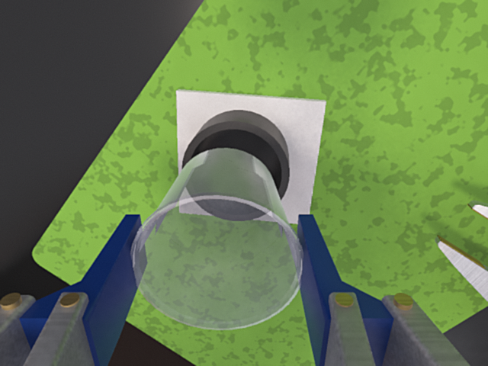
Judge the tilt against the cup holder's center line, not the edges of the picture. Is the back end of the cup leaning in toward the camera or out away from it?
away

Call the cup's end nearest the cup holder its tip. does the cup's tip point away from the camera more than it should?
no

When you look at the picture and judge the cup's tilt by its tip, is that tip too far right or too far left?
The tip is too far left.

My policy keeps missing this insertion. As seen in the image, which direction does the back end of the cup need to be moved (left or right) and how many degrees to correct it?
Left, 5.8 degrees

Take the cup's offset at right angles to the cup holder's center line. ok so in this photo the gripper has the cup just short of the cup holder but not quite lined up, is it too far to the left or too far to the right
too far to the left

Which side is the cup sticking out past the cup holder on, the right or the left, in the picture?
left
